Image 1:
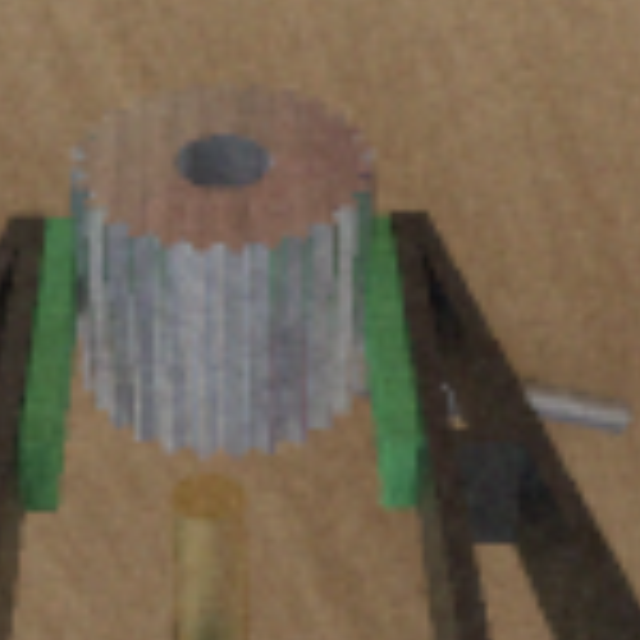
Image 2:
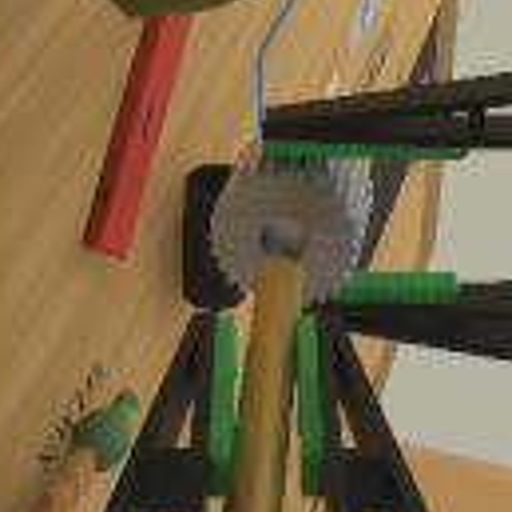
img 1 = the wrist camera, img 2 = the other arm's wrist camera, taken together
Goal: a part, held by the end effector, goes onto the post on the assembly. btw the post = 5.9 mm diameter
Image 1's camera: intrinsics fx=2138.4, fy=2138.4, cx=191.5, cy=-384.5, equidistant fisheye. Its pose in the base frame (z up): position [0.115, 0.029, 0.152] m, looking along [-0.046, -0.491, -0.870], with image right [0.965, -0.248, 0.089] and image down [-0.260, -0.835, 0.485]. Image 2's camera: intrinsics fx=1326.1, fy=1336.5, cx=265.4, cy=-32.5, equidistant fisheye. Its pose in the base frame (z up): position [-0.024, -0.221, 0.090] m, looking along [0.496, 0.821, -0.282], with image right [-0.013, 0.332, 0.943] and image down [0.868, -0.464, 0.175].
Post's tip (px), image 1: (207, 497)
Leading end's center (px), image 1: (223, 363)
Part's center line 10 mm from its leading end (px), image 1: (223, 256)
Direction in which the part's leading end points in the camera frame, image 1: [0.01, 0.94, 0.35]
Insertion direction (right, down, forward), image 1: [0.03, 0.97, 0.25]
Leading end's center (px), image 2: (283, 241)
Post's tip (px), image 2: (280, 276)
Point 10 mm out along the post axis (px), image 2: (285, 240)
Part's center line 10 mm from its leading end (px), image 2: (294, 210)
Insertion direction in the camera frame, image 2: [-0.07, 0.28, -0.96]
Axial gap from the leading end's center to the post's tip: 12.4 mm
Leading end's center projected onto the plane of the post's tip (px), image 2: (278, 287)
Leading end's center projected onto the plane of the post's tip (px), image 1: (227, 494)

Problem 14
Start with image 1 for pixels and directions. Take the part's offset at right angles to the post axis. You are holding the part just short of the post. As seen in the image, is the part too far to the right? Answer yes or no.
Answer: Yes

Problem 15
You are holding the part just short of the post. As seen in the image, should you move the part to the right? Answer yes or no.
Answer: No

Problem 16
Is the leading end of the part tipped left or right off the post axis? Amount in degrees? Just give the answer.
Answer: 0.9° left

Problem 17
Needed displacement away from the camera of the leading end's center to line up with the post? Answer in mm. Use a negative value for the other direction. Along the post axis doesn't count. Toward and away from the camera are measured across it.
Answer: -0.3

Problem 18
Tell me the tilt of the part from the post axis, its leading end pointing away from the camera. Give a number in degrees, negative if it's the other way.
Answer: 5.9

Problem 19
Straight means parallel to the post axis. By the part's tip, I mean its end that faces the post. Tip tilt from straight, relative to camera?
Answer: 5.9° away from the camera.
